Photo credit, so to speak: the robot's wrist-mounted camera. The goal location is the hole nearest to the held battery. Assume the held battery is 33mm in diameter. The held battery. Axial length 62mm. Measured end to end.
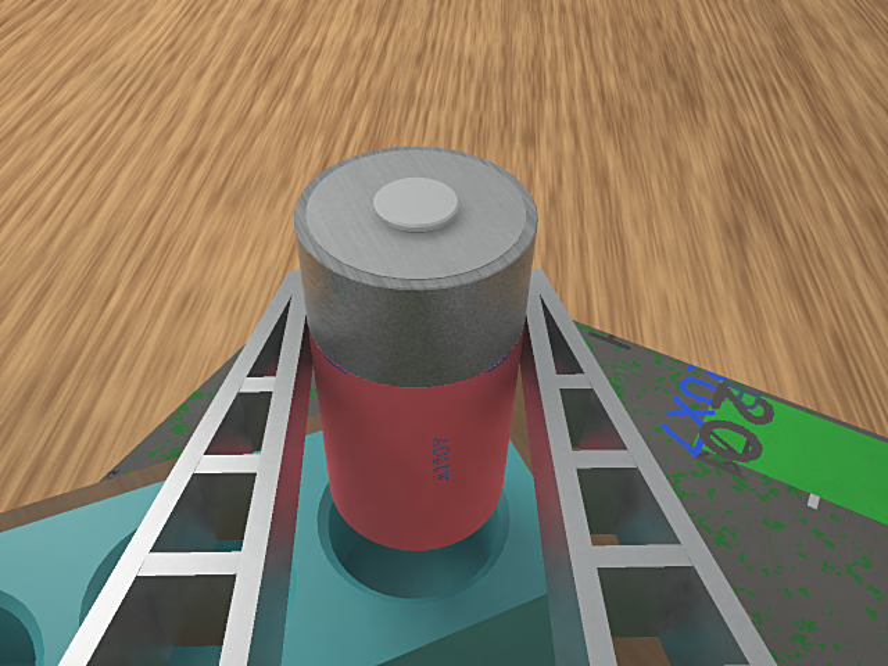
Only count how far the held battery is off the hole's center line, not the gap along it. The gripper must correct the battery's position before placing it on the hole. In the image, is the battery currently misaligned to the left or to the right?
To the right
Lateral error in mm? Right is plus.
0.6 mm
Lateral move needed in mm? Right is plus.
-0.6 mm
